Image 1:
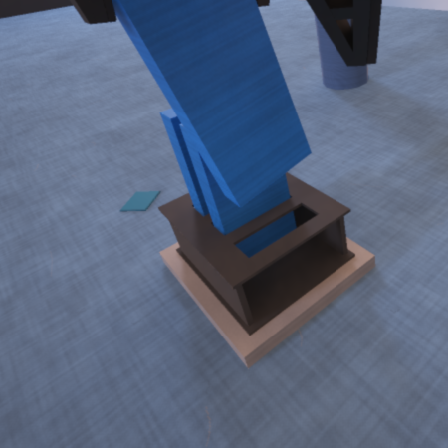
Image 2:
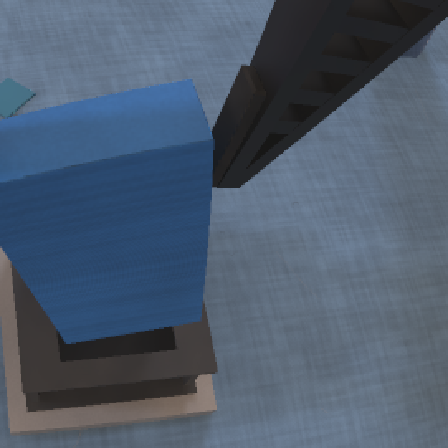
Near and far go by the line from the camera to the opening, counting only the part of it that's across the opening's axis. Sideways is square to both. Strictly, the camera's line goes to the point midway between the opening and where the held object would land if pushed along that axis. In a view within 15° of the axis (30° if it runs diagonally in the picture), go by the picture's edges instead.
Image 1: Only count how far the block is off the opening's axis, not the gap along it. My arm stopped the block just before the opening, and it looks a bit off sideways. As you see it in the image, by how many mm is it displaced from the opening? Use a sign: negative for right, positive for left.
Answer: -2.0 mm
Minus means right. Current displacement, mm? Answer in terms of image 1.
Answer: -2.0 mm
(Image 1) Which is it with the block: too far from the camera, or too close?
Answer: Too close to the camera, 3.6 mm.
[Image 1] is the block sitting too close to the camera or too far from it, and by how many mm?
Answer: too close to the camera, 3.6 mm
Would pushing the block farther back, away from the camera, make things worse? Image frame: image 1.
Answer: No
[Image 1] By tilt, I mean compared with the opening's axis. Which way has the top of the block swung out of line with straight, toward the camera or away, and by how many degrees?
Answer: Toward the camera, 5.9°
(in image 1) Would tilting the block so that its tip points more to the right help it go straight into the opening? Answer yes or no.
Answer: no
